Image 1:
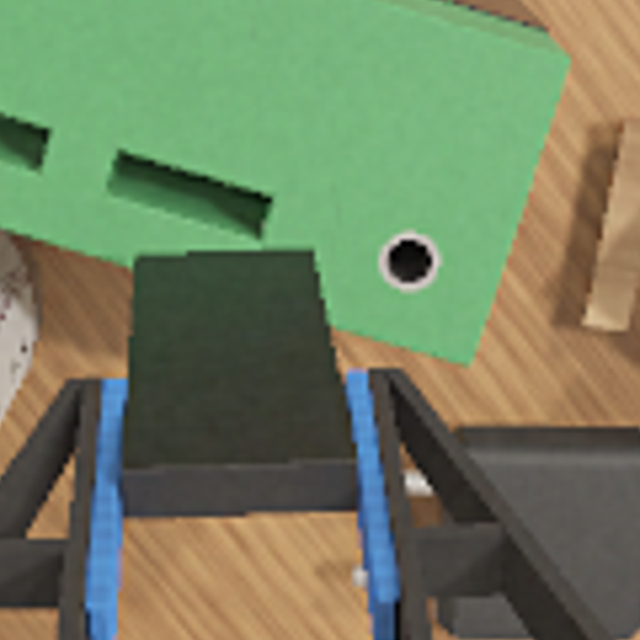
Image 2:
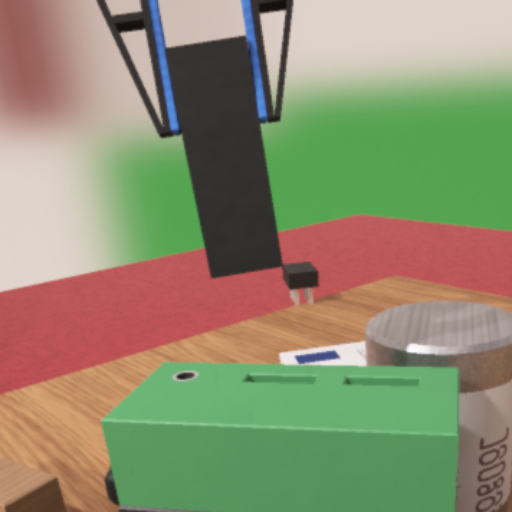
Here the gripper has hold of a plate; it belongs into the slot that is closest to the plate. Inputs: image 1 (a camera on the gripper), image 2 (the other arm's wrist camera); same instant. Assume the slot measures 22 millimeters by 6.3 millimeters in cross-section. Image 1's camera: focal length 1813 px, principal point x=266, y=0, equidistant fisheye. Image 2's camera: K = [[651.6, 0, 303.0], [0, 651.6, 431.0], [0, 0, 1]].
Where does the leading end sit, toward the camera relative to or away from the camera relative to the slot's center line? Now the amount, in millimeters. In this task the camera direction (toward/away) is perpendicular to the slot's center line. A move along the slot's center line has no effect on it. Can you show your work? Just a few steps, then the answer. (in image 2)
Image 2: leading end at x=247, y=271, slot at x=280, y=378
Image 1: leading end at x=224, y=270, slot at x=187, y=196
Let g be the gap along the axis, d the offset away from image 2's camera, and s the offset to the right in image 2
s ≈ -6.9 mm
In image 2 it looks 31.3 mm out along the axis: 0.93 g + 0.38 d + 0.01 s = 31.3
In image 1 it looks 6.7 mm out along the axis: 0.23 g + 0.91 d + 0.34 s = 6.7
Solving: g = 33.1 mm, d = 1.6 mm
=> Away, 1.6 mm
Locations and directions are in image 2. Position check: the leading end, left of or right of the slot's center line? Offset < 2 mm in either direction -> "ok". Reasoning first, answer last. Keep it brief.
Leading end at x=247, y=271, slot at x=280, y=378
Gap along the axis ≈ 33.1 mm
Pushed straight in, it lands at x=257, y=378
Its miss has a component of 22.4 px left
Scale that way ≈ 3.23 px/mm
Offset = 22.4 / 3.23 = 6.9 mm
=> Left
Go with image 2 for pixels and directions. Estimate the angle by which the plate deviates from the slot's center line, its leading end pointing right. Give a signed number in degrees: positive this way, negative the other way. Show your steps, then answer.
Leading end at x=247, y=271
50 mm back along its center line: x=211, y=77
If it were straight, that would be at x=226, y=73
The difference has a component of 16.1 px left
At about 3.92 px/mm, that's 16.1 / 3.92 = 4.1 mm
Its rear end leans asin(4.1 / 50) = 5° that way, so its leading end points right
=> 5
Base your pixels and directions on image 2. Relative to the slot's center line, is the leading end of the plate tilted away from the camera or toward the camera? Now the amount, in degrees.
Toward, 5 degrees
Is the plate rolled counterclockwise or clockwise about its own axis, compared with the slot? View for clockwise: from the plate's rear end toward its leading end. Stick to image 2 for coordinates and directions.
Counterclockwise
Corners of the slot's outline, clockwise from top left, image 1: x=116, y=150, x=272, y=197, x=259, y=241, x=103, y=194
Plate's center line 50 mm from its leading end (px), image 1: x=238, y=454
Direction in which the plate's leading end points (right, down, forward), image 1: [-0.05, -0.19, 0.98]
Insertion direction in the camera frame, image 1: [0.04, -0.11, 0.99]
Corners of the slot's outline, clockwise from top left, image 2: x=249, y=373, x=317, y=375, x=313, y=383, x=243, y=381
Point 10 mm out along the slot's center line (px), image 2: x=277, y=347
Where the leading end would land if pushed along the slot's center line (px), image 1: x=239, y=208
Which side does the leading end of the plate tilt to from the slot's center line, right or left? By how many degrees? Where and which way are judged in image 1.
Left, 5 degrees
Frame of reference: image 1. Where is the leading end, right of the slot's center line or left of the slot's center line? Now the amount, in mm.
Right, 6.9 mm
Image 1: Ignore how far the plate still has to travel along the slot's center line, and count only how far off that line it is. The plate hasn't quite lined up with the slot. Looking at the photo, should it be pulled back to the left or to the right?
It should be pulled back to the left.
